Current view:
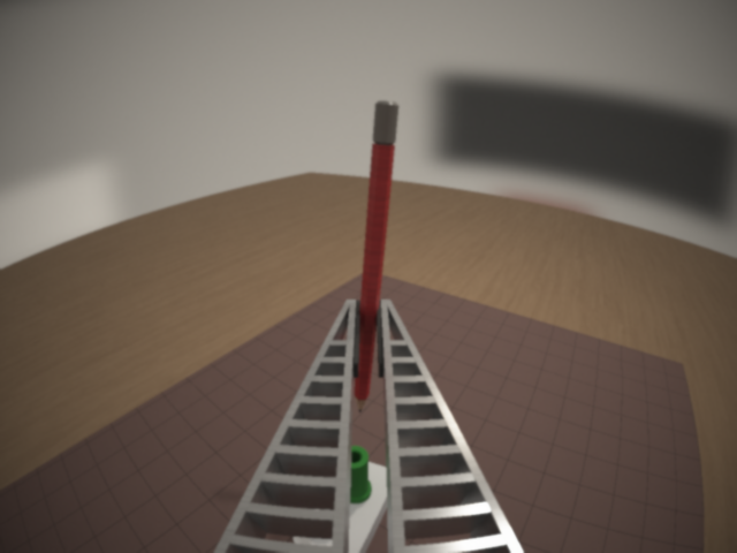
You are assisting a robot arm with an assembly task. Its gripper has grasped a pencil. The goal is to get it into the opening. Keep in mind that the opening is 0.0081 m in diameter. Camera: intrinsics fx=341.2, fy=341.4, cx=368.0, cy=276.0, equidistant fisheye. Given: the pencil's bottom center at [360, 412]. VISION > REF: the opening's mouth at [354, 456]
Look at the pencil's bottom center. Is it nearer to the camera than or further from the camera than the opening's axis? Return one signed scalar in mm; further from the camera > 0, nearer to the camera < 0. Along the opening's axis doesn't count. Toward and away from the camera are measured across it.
-1.5

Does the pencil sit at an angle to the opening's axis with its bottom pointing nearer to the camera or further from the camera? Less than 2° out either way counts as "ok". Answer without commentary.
Further

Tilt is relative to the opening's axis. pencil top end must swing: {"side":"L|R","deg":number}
{"side":"L","deg":4}

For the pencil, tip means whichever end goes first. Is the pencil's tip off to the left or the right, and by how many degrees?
The left, 4°

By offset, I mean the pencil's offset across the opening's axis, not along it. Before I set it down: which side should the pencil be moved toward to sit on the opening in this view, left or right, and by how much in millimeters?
Left, 4.1 millimeters

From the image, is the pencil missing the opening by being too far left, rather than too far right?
No

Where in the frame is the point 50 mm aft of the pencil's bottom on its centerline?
[367, 333]

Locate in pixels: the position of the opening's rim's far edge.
[353, 451]

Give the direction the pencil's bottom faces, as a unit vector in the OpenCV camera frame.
[-0.07, 0.87, 0.48]

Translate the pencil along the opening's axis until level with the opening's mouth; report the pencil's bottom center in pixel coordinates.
[361, 458]
